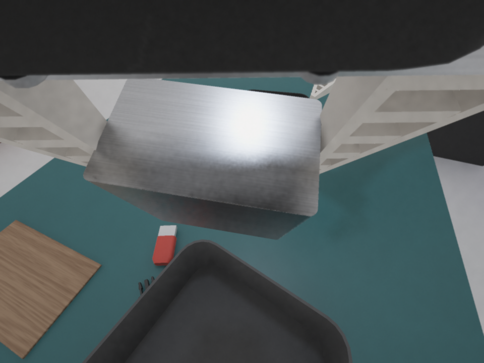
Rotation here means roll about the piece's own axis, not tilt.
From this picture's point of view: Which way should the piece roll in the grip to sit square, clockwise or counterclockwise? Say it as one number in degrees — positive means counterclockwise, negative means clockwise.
+10
